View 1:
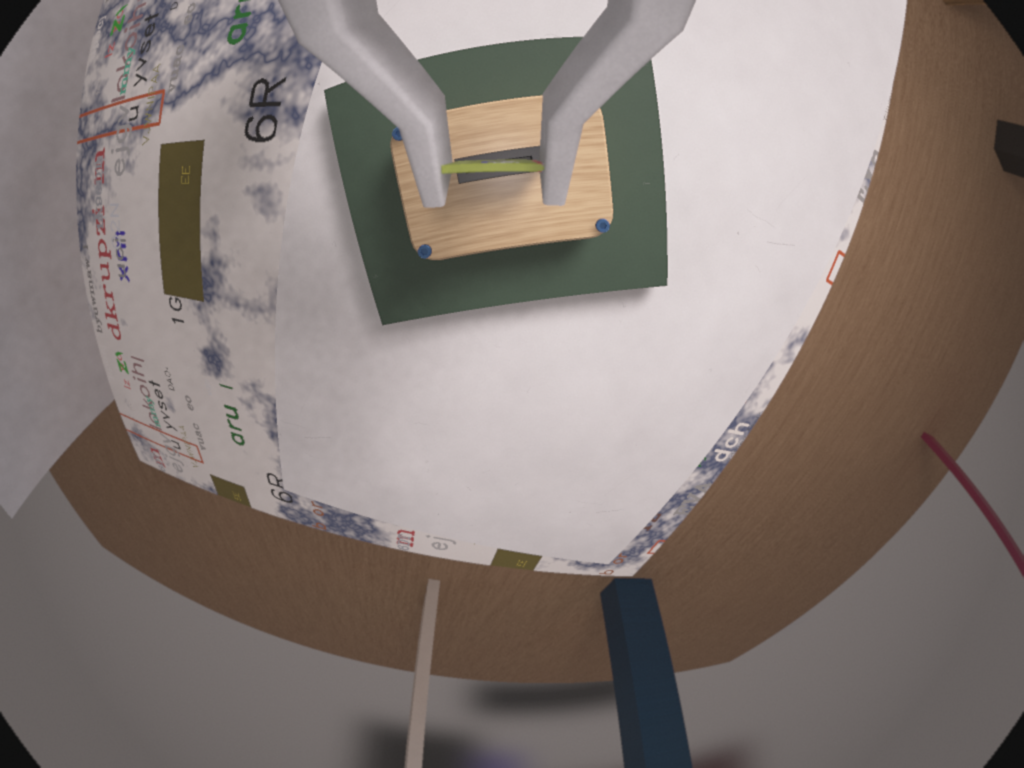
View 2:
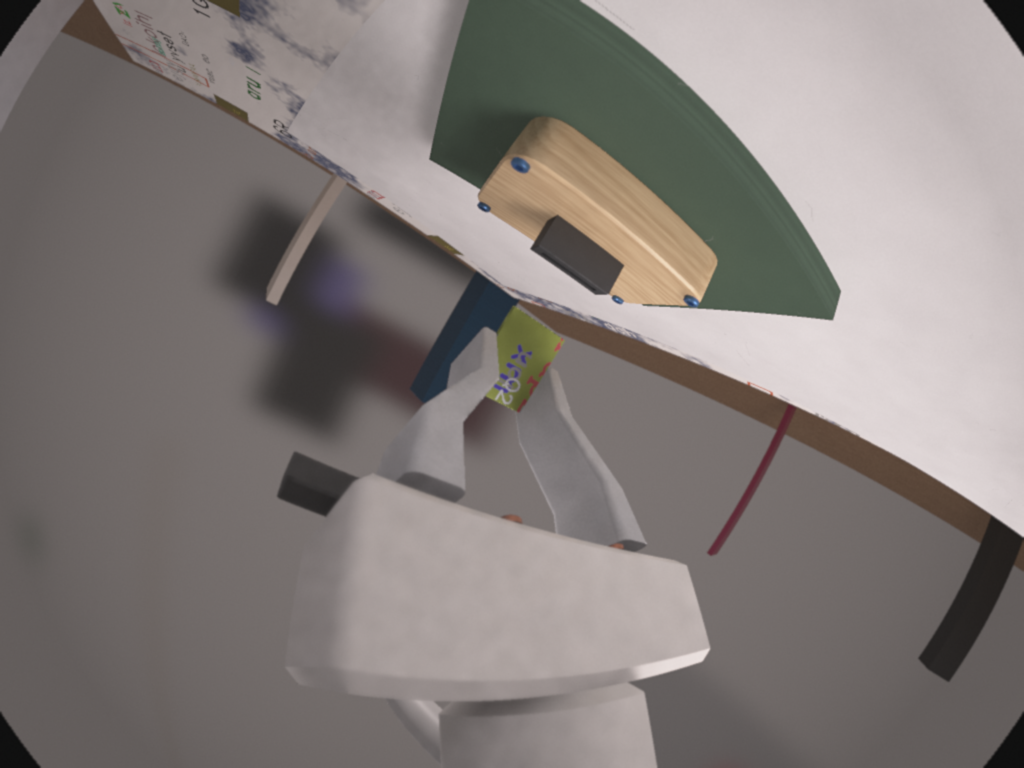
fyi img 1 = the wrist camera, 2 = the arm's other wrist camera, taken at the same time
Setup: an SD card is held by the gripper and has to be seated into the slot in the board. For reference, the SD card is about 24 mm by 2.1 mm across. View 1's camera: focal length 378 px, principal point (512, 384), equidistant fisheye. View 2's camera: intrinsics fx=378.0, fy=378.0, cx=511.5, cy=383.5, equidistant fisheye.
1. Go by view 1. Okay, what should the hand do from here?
Tilt the SD card's tail end 3° toward the top of the picture, pivoting on its leading end. Turn it 9° anticlockwise, as seen from its tail end. Then push it straight in.
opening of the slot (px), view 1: (498, 164)
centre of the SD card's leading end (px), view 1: (497, 162)
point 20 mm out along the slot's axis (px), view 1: (497, 163)
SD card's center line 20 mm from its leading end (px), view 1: (494, 165)
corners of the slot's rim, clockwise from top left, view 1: (464, 166), (532, 155), (533, 163), (466, 173)
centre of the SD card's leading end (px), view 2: (540, 323)
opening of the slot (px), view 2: (569, 271)
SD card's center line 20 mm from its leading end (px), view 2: (510, 371)
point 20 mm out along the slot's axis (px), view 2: (542, 318)
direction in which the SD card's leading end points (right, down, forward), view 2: [0.52, -0.85, -0.08]
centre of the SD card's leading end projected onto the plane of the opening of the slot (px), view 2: (569, 272)
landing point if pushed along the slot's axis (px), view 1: (499, 163)
